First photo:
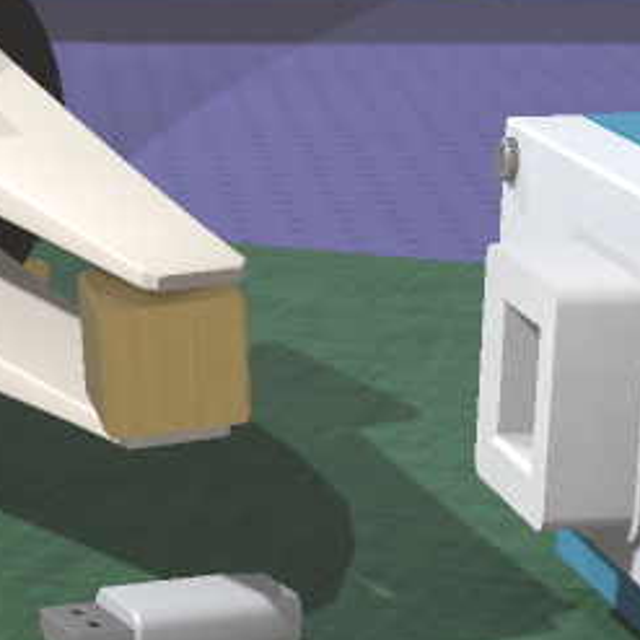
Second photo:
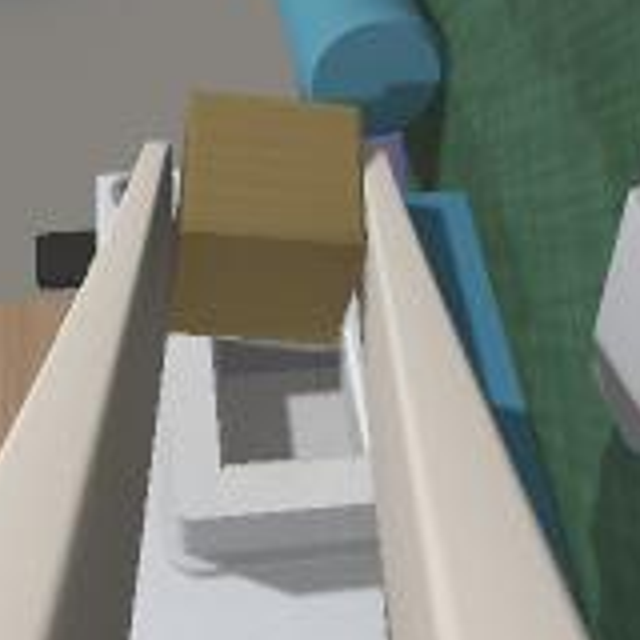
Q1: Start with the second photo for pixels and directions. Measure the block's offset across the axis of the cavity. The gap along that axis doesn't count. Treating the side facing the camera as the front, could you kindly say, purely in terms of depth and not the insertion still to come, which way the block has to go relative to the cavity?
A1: Toward the back
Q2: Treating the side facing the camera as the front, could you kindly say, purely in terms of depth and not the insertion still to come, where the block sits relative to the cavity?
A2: In front of it
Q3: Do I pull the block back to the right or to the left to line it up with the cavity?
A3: right
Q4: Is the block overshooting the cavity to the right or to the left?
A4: left
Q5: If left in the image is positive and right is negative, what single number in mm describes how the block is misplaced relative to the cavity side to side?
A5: +5.8 mm
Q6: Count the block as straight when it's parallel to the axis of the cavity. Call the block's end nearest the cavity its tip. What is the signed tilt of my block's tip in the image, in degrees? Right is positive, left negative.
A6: -5°
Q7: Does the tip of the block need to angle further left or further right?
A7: Further right
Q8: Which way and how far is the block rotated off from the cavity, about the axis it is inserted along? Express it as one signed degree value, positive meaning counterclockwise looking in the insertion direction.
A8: -6°
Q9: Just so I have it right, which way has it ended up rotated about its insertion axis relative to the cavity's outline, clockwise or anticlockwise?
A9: Clockwise
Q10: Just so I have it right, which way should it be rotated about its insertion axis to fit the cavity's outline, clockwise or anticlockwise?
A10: Anticlockwise
